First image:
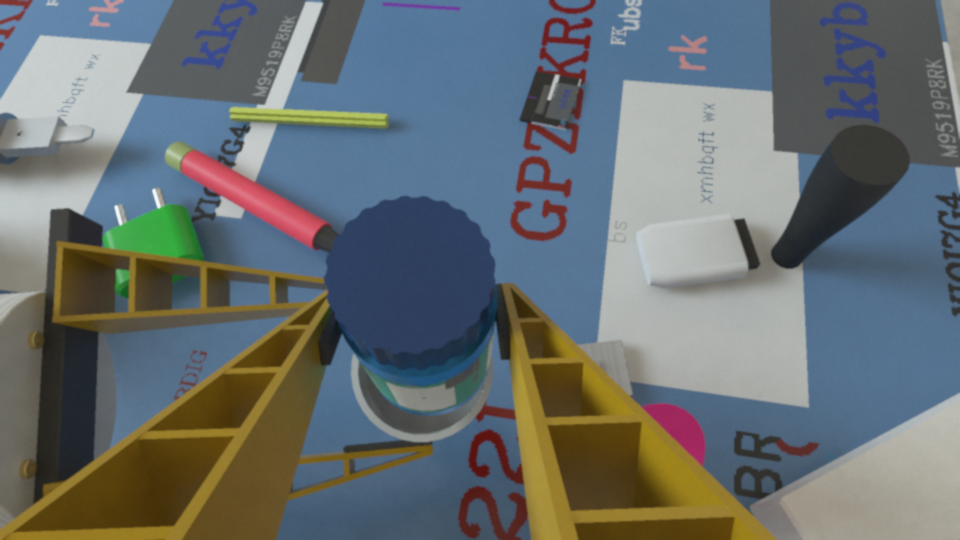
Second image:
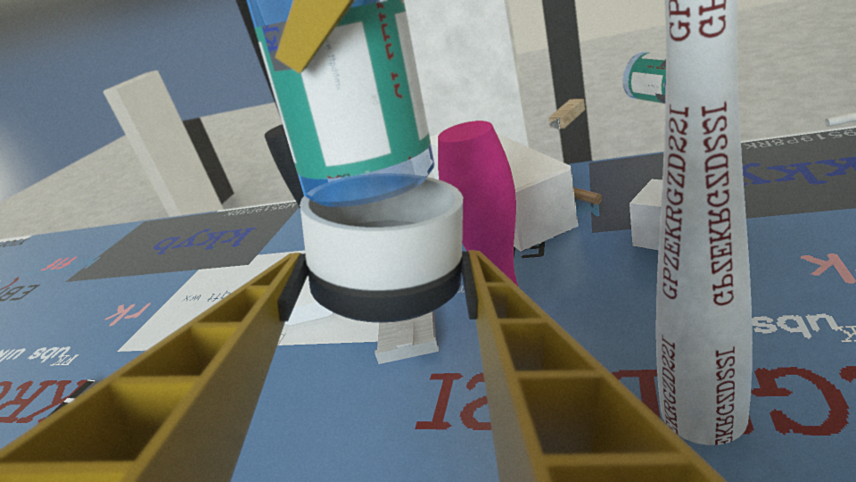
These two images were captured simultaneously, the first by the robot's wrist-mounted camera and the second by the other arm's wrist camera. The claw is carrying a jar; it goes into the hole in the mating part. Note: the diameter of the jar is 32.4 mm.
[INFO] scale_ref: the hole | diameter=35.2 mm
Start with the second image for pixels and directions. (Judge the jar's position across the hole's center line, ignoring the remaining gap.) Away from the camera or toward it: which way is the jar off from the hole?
away
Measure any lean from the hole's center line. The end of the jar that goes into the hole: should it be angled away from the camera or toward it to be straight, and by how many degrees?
Away from the camera, 2°
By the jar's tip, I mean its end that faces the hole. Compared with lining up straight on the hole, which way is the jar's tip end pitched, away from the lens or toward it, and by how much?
Toward the lens, 2°
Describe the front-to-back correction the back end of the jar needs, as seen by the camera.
Leaning toward the camera
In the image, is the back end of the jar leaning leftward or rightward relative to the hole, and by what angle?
Leftward, 10°
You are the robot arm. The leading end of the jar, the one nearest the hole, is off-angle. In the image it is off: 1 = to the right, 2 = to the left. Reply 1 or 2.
1
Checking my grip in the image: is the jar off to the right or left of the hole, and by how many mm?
Left, 3 mm
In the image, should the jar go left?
No
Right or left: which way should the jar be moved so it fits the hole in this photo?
right
